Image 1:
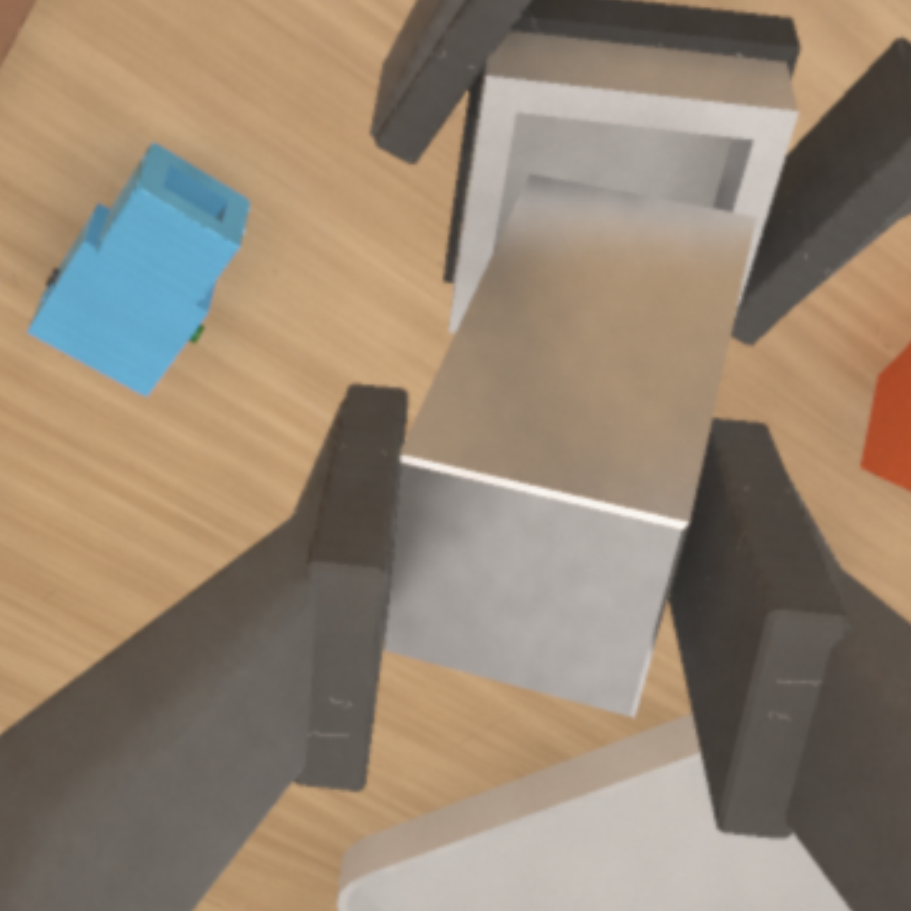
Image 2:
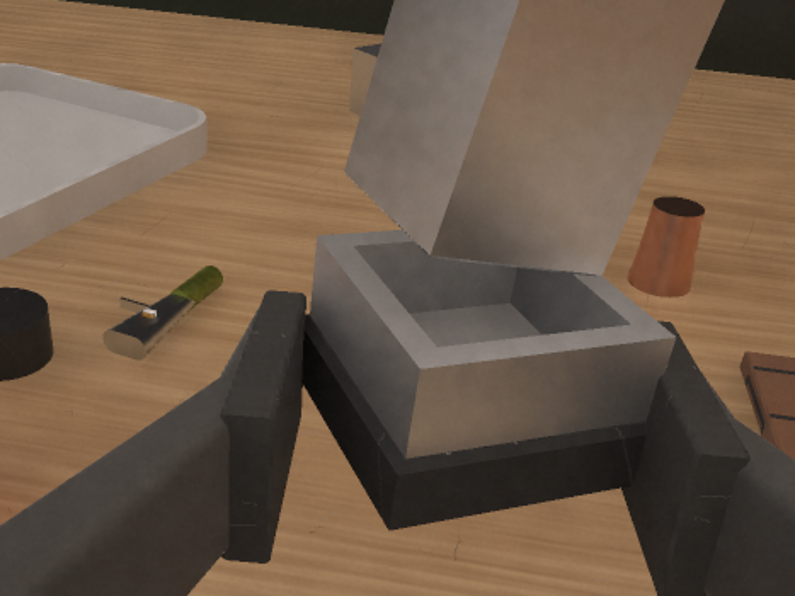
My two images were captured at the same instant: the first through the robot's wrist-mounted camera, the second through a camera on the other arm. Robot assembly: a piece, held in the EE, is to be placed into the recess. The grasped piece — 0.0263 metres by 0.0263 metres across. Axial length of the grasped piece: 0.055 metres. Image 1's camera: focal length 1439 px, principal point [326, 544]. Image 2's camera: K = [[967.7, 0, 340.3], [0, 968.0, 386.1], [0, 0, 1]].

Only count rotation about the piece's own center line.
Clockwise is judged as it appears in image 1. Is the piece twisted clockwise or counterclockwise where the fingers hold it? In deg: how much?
0.1 degrees counterclockwise
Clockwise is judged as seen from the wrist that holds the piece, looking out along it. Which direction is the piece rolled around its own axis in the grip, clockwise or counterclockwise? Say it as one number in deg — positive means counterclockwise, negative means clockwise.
0.1
